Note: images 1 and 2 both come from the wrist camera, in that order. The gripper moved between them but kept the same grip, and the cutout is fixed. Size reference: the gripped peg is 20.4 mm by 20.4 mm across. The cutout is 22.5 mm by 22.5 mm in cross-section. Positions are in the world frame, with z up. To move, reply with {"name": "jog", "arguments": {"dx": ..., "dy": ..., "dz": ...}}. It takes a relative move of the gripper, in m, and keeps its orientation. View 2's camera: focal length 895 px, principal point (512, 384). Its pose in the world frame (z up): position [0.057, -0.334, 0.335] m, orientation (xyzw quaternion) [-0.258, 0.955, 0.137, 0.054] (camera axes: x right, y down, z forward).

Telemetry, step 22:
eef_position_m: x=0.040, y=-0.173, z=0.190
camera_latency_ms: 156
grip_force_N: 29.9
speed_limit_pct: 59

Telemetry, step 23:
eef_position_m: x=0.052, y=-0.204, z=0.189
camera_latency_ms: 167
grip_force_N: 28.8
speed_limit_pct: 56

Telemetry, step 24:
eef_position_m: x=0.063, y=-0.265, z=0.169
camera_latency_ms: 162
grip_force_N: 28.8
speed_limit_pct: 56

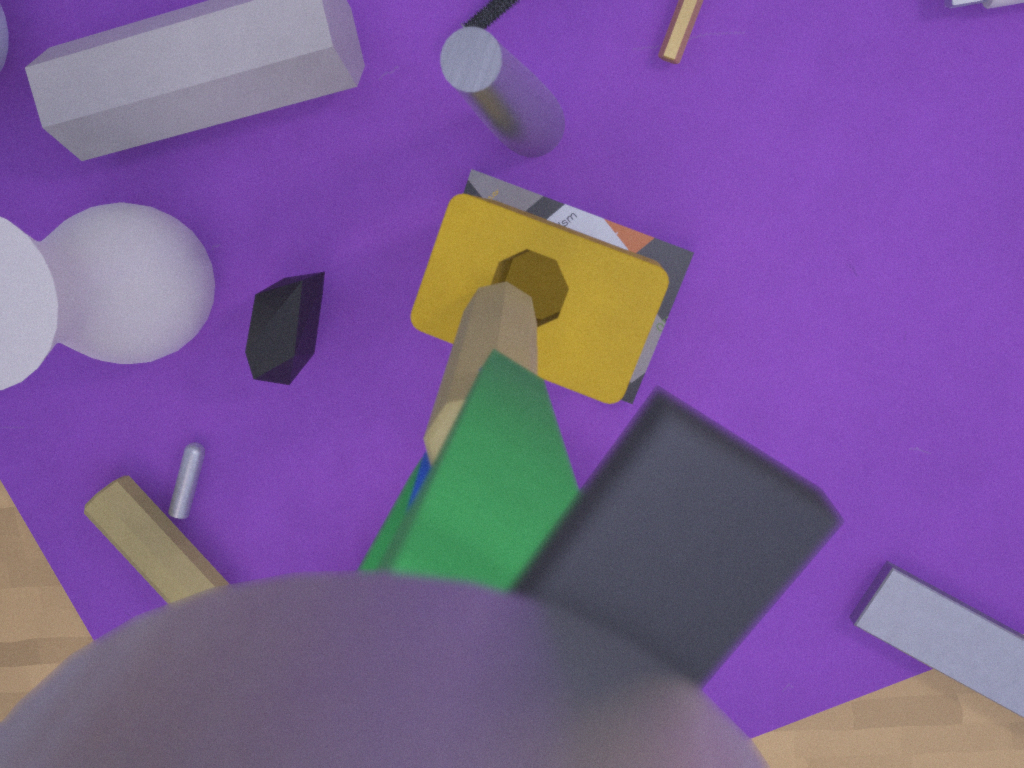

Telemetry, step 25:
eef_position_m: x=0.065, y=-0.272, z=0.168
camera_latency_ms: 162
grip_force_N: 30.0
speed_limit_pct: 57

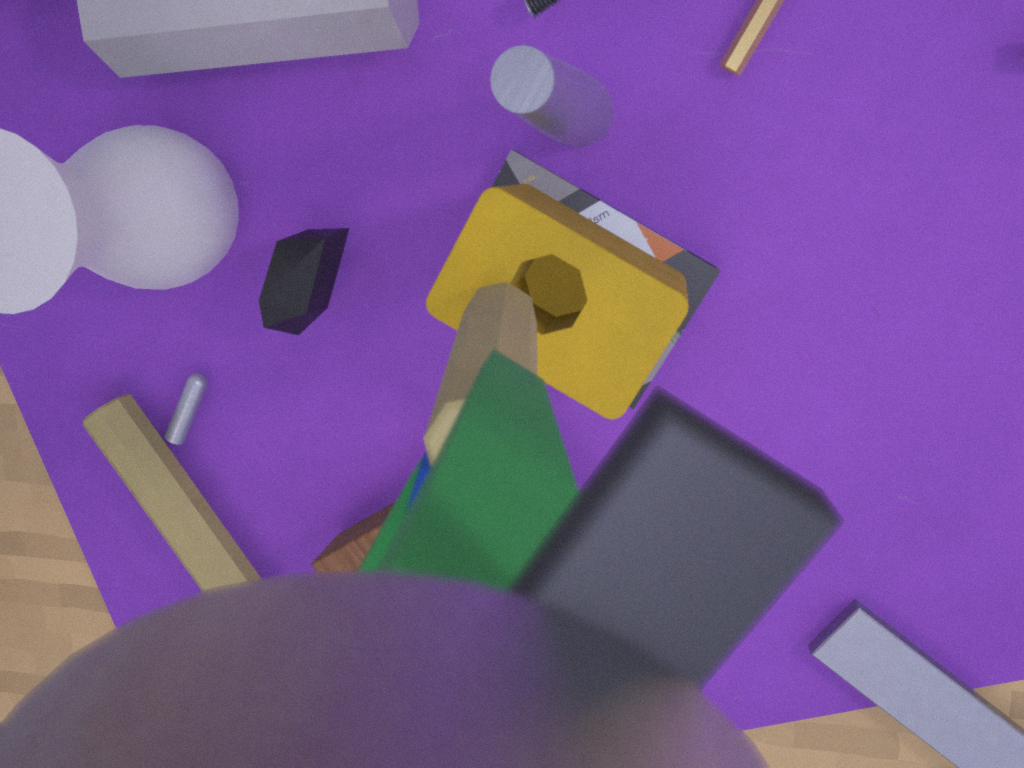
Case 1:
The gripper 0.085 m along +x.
{"name": "jog", "arguments": {"dx": 0.085, "dy": 0.000, "dz": 0.000}}
